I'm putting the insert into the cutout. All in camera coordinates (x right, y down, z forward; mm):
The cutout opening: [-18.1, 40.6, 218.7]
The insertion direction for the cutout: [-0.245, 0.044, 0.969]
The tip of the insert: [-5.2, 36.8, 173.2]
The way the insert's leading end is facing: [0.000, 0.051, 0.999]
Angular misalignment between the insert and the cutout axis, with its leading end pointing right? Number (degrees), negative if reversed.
14

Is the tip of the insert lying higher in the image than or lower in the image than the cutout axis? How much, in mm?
higher, 1.7 mm

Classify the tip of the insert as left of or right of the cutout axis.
right
